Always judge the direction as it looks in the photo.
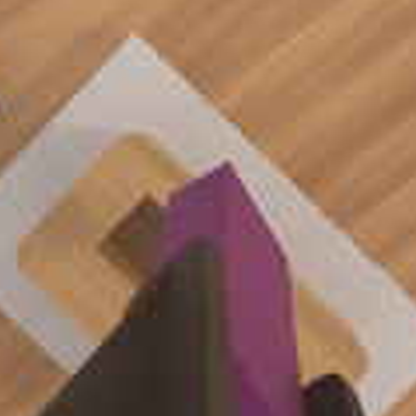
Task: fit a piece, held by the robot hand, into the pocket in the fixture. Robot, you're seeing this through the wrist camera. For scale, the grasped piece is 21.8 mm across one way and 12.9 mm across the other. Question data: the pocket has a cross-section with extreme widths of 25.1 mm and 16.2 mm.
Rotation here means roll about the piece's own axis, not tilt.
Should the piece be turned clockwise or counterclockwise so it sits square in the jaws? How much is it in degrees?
counterclockwise, 13°
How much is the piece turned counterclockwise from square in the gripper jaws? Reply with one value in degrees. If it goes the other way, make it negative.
-13
